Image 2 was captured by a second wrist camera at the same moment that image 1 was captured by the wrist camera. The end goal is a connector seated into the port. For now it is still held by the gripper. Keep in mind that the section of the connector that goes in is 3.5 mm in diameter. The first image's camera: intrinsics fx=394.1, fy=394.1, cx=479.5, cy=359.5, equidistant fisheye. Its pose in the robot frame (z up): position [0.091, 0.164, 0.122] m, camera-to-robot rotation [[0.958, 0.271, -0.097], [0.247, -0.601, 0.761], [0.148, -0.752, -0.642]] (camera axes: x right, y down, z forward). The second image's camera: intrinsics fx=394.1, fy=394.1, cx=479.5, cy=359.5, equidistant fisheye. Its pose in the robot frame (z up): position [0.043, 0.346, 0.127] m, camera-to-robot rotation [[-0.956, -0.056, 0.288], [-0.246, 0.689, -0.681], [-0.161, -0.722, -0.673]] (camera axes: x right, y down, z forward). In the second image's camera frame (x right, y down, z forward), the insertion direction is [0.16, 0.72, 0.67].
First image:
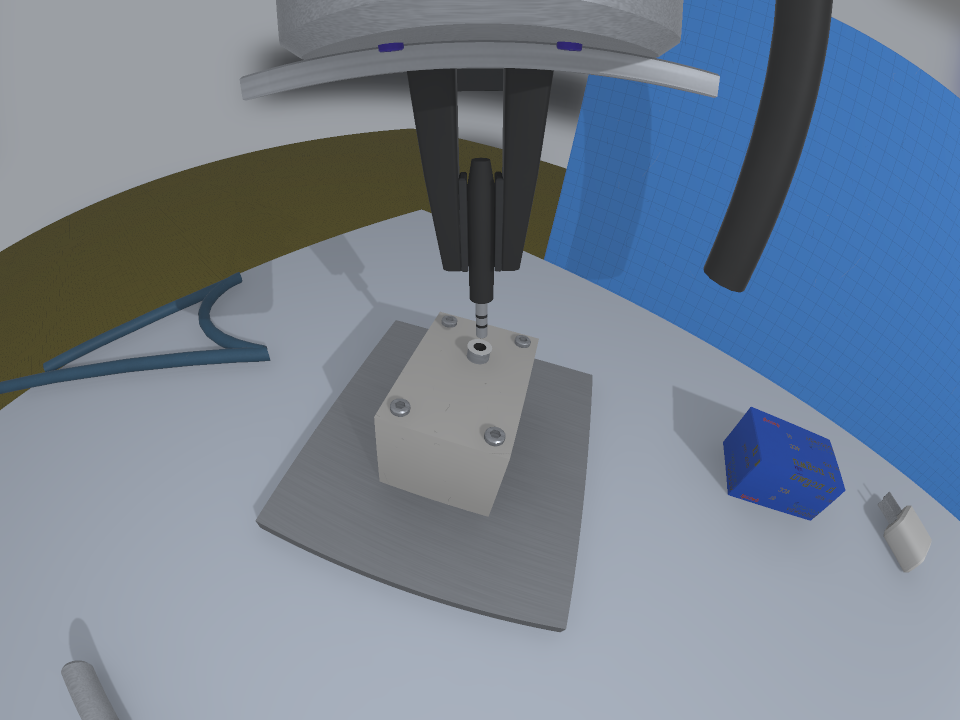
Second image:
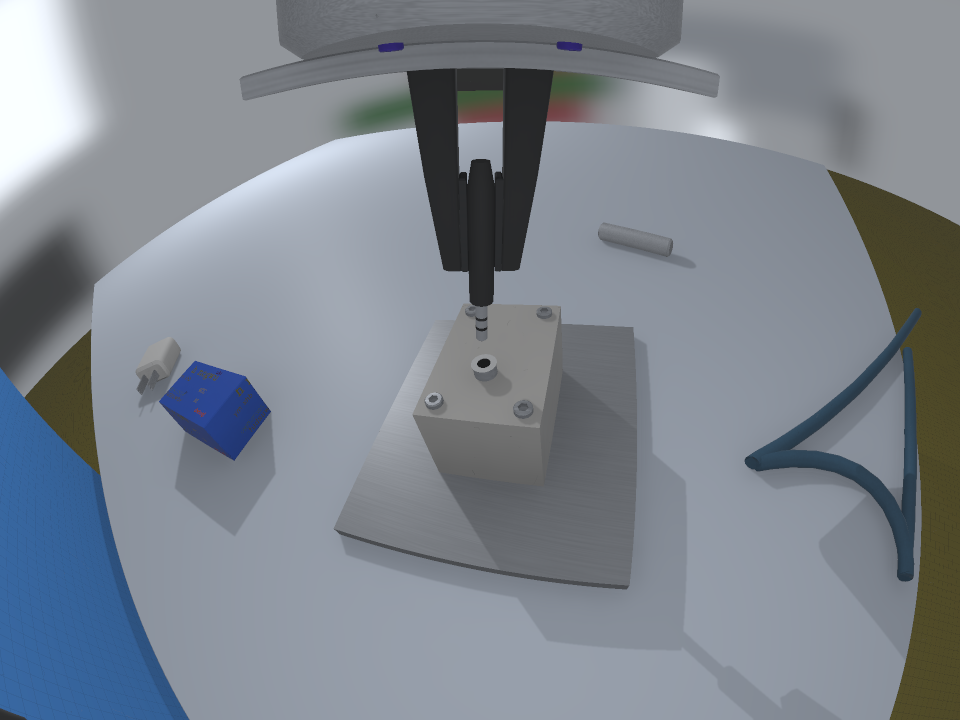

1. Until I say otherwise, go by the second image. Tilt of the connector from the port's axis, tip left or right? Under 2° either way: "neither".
Left
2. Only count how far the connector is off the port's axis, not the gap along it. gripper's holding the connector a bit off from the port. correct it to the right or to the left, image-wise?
to the left
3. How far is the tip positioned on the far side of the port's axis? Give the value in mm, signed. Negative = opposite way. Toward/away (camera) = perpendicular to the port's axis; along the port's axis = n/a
3.3
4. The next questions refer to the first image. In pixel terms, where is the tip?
(481, 336)
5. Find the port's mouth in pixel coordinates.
(479, 346)
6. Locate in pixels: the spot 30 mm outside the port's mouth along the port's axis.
(495, 264)
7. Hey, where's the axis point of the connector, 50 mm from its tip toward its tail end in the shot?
(480, 173)
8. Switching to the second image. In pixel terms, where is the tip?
(481, 338)
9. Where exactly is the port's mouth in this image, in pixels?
(483, 363)
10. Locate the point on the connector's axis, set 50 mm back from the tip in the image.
(480, 175)
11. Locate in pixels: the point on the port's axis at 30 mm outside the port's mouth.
(466, 281)
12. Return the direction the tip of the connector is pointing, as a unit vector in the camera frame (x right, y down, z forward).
[0.01, 0.75, 0.67]
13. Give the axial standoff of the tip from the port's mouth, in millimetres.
7.0 mm
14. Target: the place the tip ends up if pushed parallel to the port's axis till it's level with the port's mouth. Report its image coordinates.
(485, 355)
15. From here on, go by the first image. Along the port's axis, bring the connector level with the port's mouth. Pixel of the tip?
(478, 353)
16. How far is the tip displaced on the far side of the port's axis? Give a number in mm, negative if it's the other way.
-3.5
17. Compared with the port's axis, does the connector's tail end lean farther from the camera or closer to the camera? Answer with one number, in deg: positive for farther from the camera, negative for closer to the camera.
-2
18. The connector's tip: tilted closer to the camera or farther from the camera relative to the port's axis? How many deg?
Farther, 2°
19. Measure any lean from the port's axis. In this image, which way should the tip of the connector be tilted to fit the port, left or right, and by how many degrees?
Left, 9 degrees
